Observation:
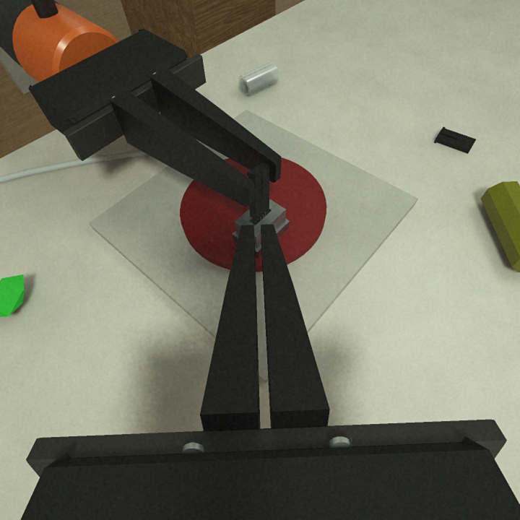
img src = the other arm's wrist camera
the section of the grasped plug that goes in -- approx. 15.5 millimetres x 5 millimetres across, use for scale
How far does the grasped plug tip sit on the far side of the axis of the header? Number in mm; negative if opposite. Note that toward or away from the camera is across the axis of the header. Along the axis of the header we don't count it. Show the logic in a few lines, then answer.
Leading end at (259, 212), header at (260, 215)
Gap along the axis ≈ 5.8 mm
Pushed straight in, it lands at (260, 218)
Its miss has a component of 2.9 px to the near side
Scale that way ≈ 1.22 px/mm
Offset = 2.9 / 1.22 = 2.4 mm
Final answer: -2.4

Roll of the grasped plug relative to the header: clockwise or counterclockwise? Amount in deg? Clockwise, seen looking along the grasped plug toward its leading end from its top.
10 degrees counterclockwise

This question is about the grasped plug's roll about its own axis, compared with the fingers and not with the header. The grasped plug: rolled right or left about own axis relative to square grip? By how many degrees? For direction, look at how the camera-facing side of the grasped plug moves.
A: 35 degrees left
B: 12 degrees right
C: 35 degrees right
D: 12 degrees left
B

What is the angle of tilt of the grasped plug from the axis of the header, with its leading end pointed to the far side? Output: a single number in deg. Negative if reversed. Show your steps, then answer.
If it were straight, the grasped plug would be seen about 40° from end-on
It's seen about 60° from end-on
Its top leans 60 - 40 = 20° to the far side, so its leading end points to the near side
Final answer: -20

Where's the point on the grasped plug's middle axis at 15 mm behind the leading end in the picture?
(259, 190)

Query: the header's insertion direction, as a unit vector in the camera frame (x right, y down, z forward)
[0.04, 0.53, 0.85]

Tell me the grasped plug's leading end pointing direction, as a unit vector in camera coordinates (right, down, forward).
[0.01, 0.79, 0.61]

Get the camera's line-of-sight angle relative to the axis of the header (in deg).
40

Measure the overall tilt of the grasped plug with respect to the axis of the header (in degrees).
20

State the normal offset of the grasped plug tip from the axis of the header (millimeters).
2.4
